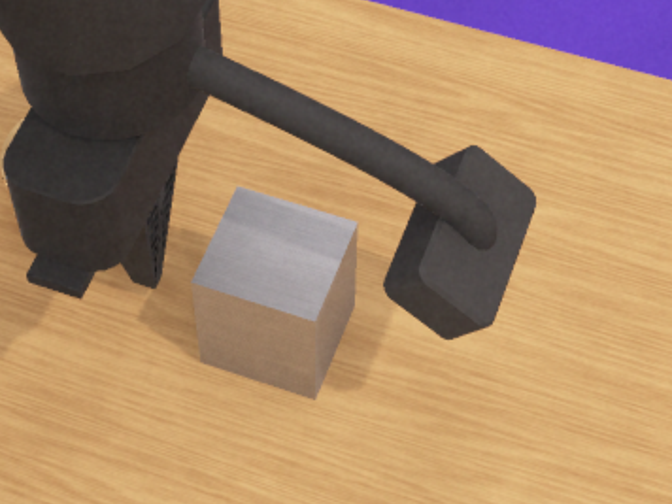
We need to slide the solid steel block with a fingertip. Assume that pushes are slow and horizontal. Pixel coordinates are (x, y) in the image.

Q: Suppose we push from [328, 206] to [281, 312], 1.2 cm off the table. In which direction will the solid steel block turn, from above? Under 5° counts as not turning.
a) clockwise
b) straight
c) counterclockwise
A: b
